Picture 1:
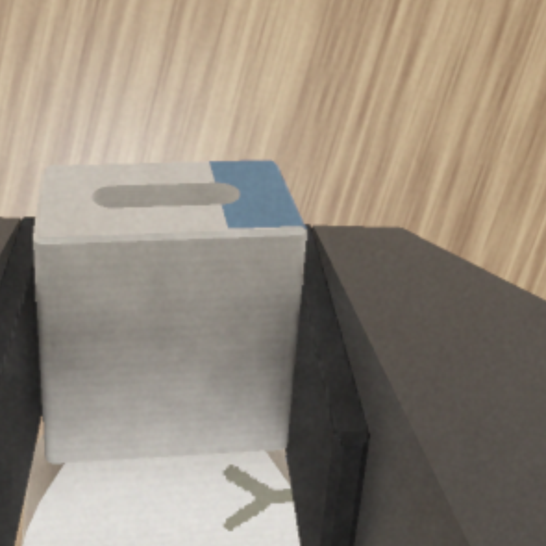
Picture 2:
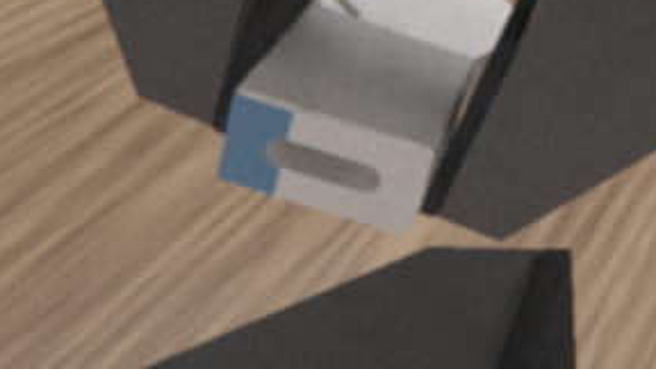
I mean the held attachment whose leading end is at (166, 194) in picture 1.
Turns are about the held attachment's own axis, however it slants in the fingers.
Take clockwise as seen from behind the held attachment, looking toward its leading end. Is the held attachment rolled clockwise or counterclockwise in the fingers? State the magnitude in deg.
5.5 degrees clockwise

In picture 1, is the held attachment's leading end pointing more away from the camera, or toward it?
toward

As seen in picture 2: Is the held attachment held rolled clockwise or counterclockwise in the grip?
counterclockwise

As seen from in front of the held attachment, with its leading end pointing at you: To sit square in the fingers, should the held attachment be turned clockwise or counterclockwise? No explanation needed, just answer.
clockwise

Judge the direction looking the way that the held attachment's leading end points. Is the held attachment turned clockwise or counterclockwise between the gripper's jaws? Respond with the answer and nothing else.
clockwise
